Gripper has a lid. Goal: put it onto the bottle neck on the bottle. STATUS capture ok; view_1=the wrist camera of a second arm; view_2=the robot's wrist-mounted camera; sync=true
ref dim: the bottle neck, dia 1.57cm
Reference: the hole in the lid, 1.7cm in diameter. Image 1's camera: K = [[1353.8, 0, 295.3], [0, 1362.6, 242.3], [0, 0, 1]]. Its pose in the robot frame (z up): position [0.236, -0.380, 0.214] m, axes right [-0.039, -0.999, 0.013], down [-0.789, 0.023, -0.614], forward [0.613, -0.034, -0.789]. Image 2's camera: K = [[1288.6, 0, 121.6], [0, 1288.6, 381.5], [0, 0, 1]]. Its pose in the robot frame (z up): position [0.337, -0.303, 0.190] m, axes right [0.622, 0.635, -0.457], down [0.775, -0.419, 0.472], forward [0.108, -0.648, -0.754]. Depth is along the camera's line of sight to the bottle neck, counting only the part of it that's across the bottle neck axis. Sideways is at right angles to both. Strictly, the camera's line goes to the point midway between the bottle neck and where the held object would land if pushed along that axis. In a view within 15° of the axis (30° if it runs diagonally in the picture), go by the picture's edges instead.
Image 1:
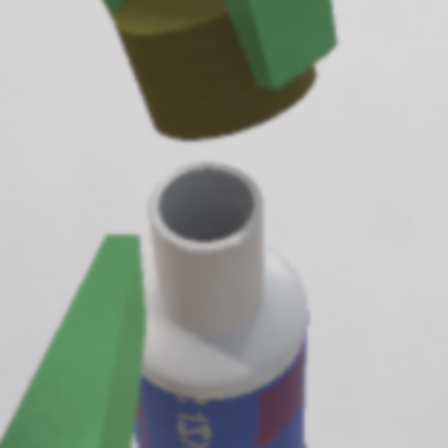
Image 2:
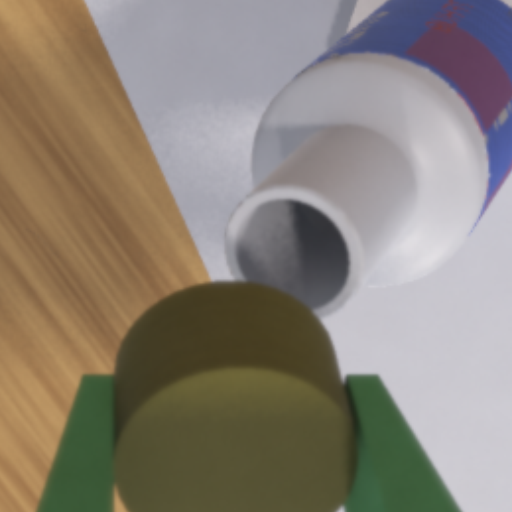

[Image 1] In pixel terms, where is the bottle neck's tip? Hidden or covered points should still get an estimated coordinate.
(206, 204)
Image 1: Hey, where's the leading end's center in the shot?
(235, 98)
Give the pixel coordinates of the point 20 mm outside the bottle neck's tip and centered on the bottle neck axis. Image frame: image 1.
(199, 100)
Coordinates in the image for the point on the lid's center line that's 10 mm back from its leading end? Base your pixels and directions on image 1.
(210, 26)
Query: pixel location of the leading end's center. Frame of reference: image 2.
(224, 374)
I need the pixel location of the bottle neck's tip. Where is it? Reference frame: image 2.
(291, 256)
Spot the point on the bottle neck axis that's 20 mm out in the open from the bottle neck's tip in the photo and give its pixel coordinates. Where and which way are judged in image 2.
(214, 341)
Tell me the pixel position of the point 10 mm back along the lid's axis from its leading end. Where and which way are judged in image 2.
(231, 436)
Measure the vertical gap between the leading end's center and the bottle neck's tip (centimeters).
1.62
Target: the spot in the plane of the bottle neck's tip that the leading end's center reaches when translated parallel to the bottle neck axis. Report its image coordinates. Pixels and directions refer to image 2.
(284, 303)
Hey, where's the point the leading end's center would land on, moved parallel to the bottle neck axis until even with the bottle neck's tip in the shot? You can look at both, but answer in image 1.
(237, 181)
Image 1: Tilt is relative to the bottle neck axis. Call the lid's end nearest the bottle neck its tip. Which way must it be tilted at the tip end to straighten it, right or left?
left
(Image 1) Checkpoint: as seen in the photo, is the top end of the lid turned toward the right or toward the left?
left
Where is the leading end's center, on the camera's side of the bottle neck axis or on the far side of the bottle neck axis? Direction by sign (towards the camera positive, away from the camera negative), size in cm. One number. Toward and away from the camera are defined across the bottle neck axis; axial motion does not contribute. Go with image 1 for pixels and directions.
-0.38
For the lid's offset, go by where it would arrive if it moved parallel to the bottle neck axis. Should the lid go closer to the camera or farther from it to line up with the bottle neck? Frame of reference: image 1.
Closer
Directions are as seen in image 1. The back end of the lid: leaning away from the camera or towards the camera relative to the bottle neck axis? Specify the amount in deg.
23 deg away
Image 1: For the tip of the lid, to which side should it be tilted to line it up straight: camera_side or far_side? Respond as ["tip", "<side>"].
["tip", "far_side"]
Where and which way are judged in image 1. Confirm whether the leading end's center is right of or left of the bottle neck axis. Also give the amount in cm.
0.44 cm right
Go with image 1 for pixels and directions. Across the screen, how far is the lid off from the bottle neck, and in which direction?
4.4 mm to the right
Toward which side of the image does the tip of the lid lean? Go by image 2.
Left
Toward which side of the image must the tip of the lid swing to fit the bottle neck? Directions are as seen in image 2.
Right
